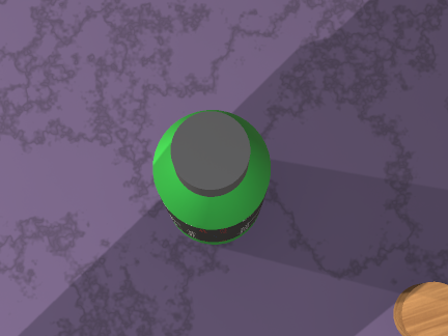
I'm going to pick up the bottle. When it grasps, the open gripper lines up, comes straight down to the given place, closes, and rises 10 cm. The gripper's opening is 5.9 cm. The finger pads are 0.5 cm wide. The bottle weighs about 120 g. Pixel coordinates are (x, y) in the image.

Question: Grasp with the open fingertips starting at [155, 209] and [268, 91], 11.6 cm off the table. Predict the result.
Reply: It's held firmly, and lifts cleanly.
